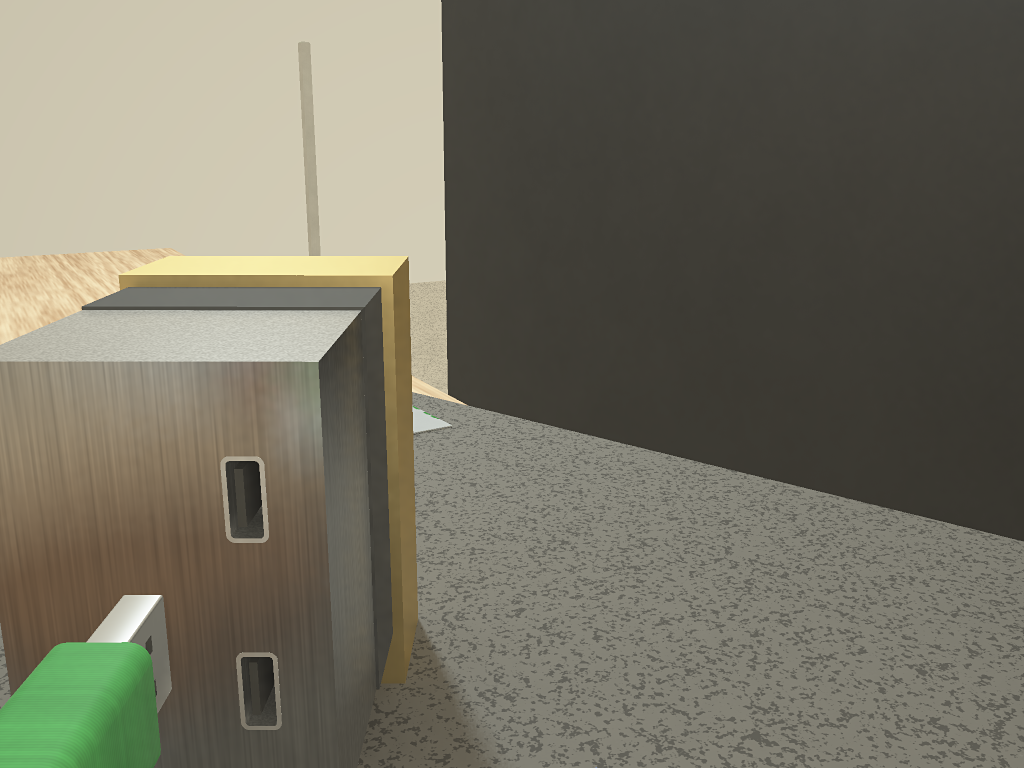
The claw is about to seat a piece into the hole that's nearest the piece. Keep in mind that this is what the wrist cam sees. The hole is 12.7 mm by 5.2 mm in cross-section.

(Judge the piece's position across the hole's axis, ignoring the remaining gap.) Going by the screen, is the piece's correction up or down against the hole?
The correction is up on the screen.

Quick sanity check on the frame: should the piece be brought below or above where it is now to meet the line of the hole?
Above

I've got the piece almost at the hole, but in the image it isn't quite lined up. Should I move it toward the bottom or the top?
top
